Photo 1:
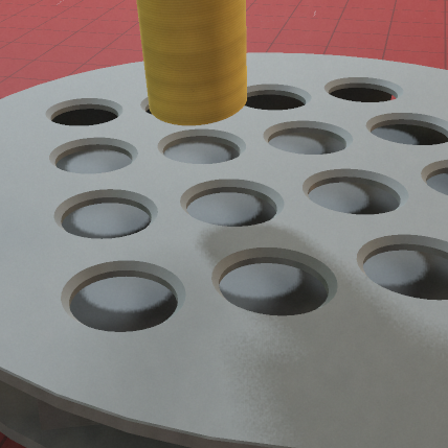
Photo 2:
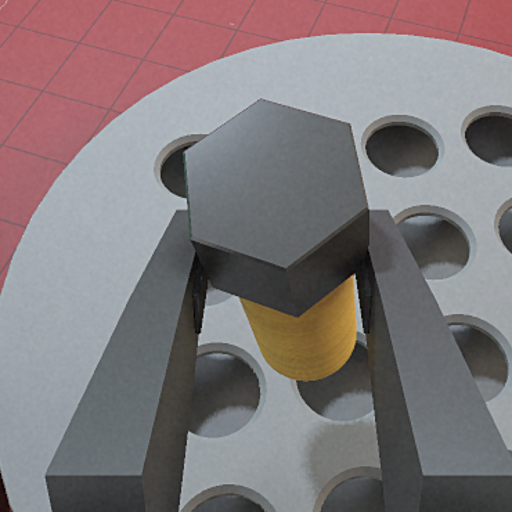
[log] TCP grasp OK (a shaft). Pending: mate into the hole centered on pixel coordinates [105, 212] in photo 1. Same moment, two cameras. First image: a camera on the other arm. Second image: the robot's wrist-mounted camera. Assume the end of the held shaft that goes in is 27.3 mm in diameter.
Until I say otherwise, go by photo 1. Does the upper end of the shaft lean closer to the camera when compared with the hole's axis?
Yes

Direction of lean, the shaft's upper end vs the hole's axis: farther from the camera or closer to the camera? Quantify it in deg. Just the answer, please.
8 degrees closer

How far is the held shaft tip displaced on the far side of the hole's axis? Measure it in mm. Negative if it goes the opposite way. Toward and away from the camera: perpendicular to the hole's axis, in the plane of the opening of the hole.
+3.6

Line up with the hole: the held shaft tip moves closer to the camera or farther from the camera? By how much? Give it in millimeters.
3.6 mm closer

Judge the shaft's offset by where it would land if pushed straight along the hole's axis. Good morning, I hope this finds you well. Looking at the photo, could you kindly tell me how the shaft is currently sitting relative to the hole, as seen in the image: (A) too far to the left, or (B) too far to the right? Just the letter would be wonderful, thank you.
B

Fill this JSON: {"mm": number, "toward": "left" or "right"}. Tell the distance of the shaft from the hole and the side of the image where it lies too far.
{"mm": 27.1, "toward": "right"}

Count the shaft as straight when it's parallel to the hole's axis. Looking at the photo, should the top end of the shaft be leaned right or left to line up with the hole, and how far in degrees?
Right, 6°

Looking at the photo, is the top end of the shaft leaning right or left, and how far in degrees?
Left, 6°
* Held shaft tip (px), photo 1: (197, 100)
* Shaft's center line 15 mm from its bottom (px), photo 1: (194, 48)
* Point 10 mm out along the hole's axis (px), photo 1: (104, 182)
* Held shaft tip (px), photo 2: (306, 331)
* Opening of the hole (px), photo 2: (214, 390)
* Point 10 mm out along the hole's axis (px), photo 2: (212, 376)
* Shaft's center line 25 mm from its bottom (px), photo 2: (299, 298)
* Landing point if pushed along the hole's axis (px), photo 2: (303, 380)
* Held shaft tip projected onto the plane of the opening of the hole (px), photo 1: (194, 205)

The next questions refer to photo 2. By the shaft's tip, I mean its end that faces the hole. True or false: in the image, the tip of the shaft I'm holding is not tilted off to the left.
True

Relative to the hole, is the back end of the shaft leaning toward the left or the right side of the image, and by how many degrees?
Toward the left side, 6 degrees
